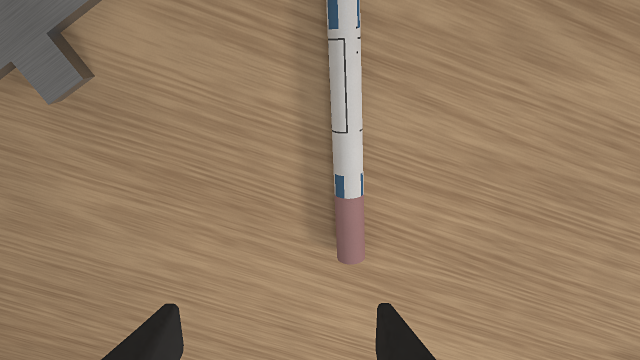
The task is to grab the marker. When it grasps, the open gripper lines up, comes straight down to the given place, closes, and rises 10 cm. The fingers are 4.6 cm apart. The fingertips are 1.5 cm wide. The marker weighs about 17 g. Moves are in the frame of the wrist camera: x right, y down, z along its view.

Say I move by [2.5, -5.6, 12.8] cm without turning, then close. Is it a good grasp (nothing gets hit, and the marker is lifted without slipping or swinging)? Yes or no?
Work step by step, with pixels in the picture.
Open fingertips: [305, 139] and [392, 139]
Their height above the table: 0.7 cm
Way in: clear.
The fingers overlap it by 0.9 cm from their tips.
Width at the pads: 1.6 cm
Once gripped, the pads press on it head-on.
Weight: about 17 g
Center of mass: [347, 140], 0.1 cm horizontally from the middle of where it's gripped
The pads can hold that.
Answer: Yes

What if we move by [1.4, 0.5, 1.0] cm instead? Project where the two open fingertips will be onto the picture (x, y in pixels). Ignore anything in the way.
[247, 333] and [425, 332]

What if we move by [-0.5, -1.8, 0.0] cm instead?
[159, 249] and [354, 249]

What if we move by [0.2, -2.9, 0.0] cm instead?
[190, 205] and [385, 205]

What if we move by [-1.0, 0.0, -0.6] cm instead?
[127, 335] and [333, 335]

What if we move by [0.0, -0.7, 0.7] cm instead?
[190, 288] and [372, 287]

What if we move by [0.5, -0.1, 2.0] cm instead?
[222, 297] and [385, 297]
